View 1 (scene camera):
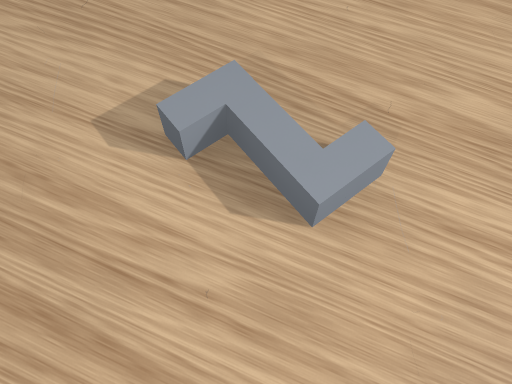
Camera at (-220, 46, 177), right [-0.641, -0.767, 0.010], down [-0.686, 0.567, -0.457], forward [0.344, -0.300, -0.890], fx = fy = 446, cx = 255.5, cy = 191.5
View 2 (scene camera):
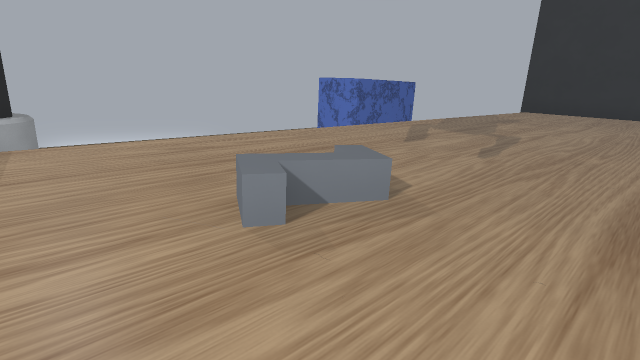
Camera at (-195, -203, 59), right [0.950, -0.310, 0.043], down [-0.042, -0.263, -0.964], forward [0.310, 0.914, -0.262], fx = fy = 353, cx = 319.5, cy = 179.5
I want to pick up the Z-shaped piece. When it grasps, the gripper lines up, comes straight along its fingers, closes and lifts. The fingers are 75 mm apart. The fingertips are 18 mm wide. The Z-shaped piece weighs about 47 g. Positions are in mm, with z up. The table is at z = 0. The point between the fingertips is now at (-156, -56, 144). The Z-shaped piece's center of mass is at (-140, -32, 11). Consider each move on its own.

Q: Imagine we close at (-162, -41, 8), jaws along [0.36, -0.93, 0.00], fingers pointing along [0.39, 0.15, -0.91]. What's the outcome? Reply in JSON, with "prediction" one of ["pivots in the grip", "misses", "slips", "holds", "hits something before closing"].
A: {"prediction": "holds"}

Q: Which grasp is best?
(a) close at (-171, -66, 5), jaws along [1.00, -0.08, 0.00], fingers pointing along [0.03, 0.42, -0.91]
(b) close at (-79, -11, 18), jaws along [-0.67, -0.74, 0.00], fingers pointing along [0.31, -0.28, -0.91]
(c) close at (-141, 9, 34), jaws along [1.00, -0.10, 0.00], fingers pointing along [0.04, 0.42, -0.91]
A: (a)

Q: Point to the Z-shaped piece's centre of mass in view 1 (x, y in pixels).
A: (271, 140)

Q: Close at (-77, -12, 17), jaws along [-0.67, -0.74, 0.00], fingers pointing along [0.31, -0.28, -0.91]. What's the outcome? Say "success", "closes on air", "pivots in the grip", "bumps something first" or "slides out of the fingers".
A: bumps something first

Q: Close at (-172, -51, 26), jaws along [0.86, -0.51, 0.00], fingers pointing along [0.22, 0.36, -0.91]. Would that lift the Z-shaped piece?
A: No

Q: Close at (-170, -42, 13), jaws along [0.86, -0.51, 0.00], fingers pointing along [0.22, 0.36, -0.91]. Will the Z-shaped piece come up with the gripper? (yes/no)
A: yes

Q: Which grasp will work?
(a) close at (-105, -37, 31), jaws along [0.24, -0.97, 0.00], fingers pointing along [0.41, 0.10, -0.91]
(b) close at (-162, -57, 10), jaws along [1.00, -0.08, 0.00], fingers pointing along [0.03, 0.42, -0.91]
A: (b)

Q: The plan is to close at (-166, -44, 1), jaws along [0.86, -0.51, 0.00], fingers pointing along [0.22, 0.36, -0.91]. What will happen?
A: A finger hits the table on the way in.
